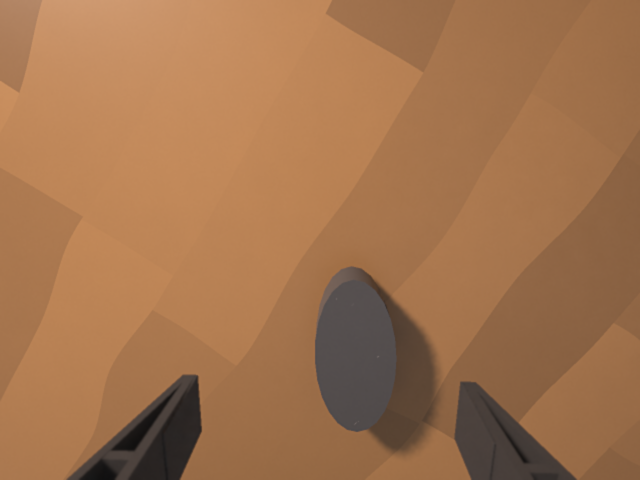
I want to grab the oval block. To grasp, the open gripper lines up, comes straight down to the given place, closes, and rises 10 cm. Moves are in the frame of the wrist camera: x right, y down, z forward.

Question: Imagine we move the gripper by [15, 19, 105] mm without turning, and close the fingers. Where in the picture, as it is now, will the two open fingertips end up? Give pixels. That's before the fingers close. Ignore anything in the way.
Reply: [287, 357] and [415, 360]

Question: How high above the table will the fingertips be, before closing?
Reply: 6 mm

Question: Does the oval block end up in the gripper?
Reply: Yes

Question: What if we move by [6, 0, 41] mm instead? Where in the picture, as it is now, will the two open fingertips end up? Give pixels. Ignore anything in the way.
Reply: [249, 357] and [434, 362]

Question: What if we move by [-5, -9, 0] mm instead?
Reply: [183, 369] and [439, 375]

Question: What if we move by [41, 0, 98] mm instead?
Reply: [336, 324] and [470, 327]
